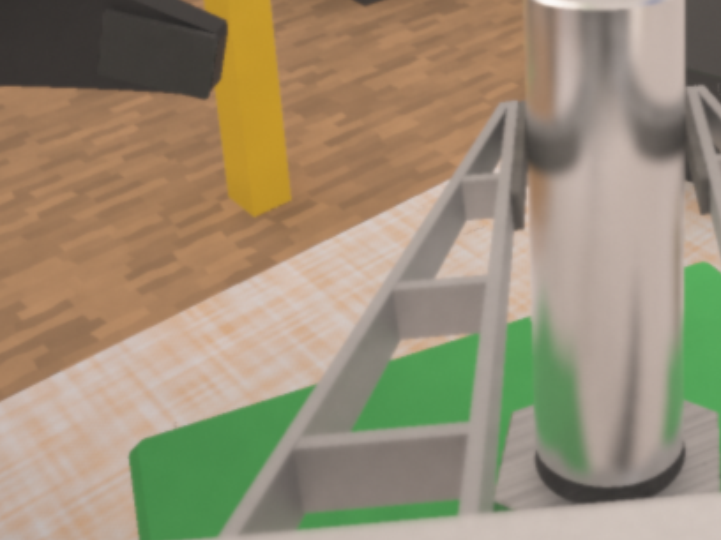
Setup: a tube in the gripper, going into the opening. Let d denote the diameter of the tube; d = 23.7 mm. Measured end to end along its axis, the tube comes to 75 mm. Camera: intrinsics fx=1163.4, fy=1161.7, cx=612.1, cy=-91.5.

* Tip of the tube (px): [609, 435]
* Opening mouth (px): [610, 452]
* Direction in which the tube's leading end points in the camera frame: [0.01, 0.98, 0.20]
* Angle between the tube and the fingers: 93°
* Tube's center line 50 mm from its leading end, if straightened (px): [592, 146]
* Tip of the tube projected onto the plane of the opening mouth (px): [609, 447]
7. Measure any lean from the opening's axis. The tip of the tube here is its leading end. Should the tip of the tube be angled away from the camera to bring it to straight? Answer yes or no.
yes
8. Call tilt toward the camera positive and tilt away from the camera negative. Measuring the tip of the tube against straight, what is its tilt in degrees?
+2°
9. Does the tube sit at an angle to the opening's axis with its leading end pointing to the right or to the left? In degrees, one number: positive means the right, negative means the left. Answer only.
-2
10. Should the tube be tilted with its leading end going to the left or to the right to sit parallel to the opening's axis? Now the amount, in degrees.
Right, 2°
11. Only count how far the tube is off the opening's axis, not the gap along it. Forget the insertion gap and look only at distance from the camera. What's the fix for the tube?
Move it toward the camera.
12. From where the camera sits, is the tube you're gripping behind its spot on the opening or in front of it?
Behind
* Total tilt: 3°
